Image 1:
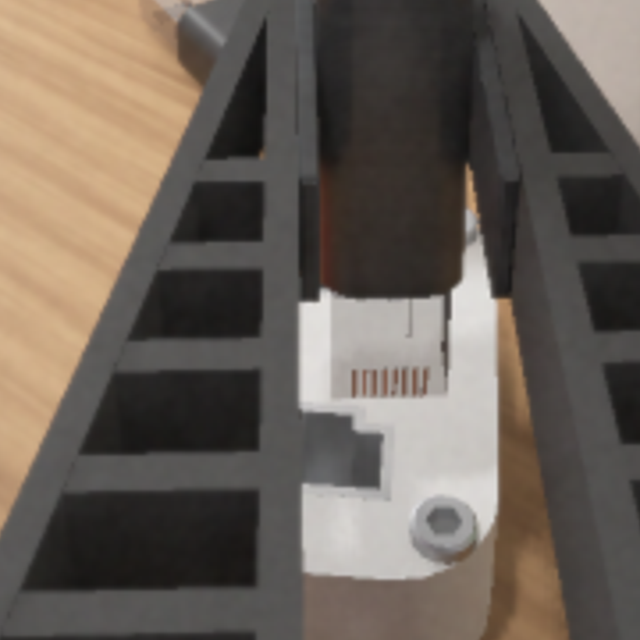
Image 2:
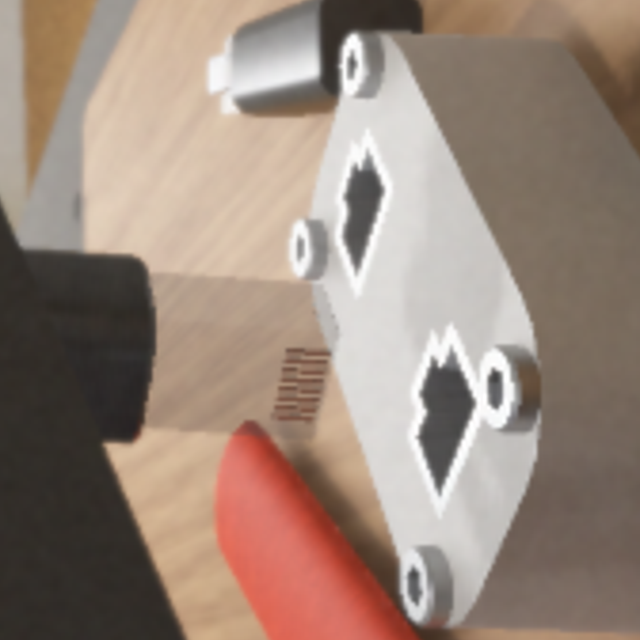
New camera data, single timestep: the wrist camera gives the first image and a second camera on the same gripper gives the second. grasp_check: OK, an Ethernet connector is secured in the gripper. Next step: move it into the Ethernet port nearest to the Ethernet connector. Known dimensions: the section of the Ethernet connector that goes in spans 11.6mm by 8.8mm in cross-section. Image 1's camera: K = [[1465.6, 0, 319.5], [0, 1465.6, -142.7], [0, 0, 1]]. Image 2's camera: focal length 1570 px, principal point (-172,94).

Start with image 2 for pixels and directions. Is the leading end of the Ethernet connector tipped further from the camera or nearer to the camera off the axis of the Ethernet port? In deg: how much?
Nearer, 3°

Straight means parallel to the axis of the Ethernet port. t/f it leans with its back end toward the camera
false

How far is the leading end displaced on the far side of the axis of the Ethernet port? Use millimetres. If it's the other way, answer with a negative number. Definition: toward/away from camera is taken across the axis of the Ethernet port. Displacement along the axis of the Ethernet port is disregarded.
-5

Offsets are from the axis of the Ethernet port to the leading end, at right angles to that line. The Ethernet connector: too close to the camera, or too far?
Too close

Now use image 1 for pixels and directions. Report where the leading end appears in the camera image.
(387,375)

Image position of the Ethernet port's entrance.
(323,456)

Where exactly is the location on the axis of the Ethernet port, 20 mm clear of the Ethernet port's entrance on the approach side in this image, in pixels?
(323,316)

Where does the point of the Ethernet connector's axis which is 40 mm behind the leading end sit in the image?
(392,34)

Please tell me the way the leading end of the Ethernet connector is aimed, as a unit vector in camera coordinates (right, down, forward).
[0.01, 0.91, 0.41]

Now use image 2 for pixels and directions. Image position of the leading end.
(320,362)

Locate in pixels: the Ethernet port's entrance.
(445,421)

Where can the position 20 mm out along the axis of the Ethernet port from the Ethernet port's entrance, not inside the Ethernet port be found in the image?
(215,412)

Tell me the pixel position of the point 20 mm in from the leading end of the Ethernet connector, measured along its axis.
(82,345)

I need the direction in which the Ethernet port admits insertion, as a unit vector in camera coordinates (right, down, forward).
[1.00, 0.04, 0.01]

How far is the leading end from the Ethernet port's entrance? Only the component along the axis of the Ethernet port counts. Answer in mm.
12 mm

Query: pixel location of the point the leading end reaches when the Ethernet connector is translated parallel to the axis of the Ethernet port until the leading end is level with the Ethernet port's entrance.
(465,367)

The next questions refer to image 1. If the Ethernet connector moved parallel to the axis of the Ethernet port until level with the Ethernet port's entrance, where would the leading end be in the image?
(385,460)
